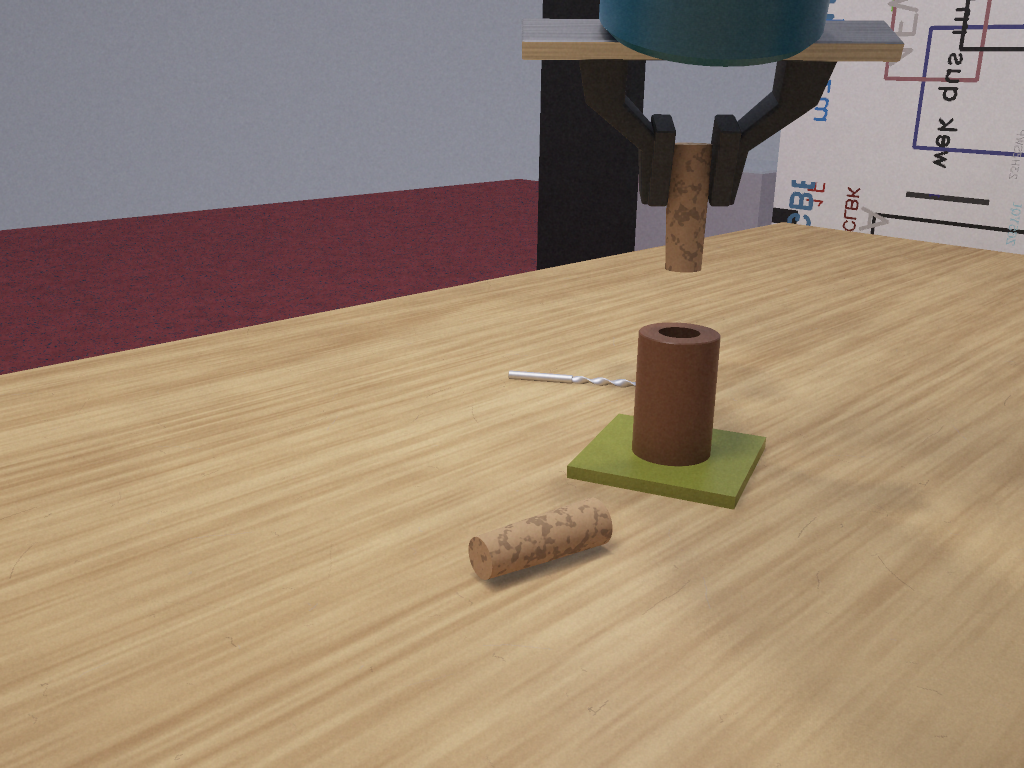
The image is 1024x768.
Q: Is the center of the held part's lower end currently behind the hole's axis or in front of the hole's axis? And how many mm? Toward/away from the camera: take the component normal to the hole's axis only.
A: 1.2 mm behind
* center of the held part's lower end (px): [683, 269]
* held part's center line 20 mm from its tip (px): [686, 210]
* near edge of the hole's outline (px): [679, 338]
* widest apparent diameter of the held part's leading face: 36 px
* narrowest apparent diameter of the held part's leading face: 6 px
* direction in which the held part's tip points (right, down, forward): [0.00, 0.96, 0.29]
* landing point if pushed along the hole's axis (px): [678, 331]
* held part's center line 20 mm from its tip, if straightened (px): [687, 210]
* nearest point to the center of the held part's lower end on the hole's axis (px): [684, 269]
